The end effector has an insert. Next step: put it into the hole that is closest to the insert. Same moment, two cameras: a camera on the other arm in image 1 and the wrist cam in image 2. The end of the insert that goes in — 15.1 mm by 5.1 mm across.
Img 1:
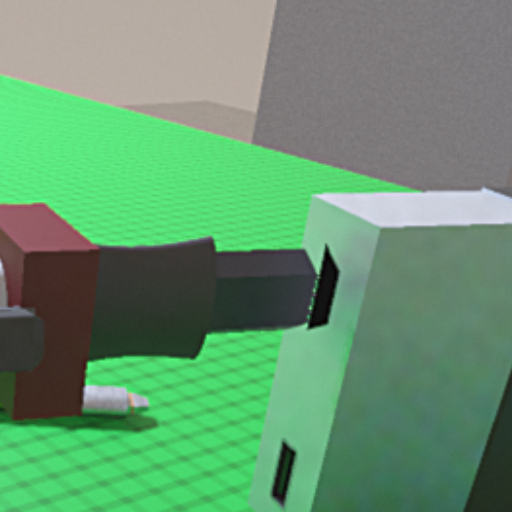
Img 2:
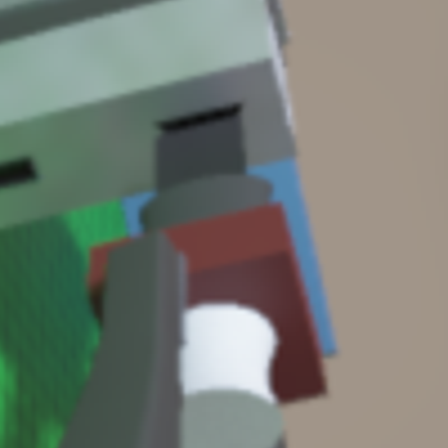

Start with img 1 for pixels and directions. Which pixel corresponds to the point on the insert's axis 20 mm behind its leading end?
[201, 299]
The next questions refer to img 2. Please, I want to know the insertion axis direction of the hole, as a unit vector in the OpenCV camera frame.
[-0.03, -0.58, 0.81]
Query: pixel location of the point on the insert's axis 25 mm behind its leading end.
[205, 218]
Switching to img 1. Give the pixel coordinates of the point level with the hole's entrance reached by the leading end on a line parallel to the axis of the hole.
[324, 293]
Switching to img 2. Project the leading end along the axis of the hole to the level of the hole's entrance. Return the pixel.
[201, 126]
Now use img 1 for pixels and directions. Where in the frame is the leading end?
[305, 294]
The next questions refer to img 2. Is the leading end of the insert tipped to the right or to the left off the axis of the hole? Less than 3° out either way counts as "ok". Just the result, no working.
ok
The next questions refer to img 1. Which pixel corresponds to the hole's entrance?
[324, 293]
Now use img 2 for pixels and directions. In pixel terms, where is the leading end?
[202, 137]
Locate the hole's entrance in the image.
[202, 126]
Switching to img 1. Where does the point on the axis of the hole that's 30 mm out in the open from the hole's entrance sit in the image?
[168, 300]
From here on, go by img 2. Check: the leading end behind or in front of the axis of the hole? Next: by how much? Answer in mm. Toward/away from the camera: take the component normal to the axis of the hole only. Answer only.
0.0 mm
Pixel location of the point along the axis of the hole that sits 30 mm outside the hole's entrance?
[206, 222]
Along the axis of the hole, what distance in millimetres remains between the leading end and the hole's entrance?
3.9 mm
